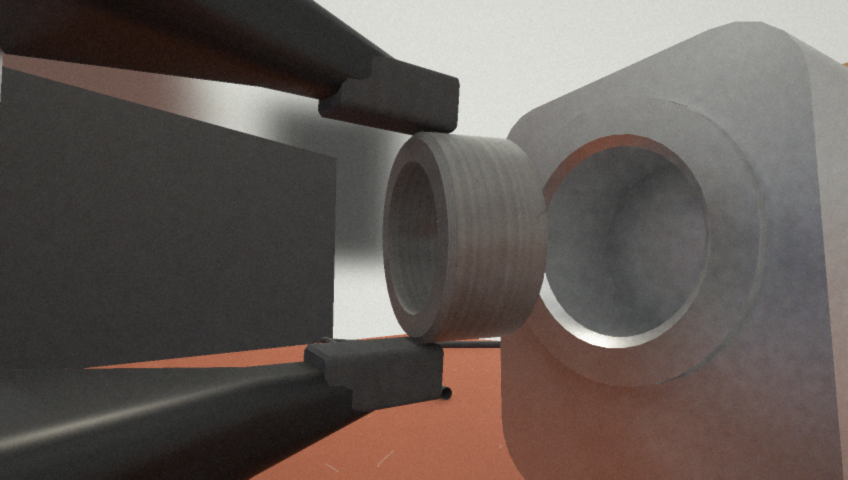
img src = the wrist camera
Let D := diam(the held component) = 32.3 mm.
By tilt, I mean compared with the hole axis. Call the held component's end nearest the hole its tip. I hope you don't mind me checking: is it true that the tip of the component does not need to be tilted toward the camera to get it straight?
Yes

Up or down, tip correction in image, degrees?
Down 4°

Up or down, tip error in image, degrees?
Up 4°

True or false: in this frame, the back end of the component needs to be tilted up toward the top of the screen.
True

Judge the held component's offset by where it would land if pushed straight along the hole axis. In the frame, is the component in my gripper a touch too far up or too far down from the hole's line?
down

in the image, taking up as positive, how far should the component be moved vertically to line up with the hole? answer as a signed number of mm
+1.0 mm

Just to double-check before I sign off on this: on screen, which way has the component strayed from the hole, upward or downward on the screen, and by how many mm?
Downward, 1.0 mm

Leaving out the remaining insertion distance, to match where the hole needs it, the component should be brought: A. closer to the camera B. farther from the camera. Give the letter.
A

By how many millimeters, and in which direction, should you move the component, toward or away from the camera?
5.9 mm toward the camera

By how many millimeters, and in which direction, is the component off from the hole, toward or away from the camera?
5.9 mm away from the camera
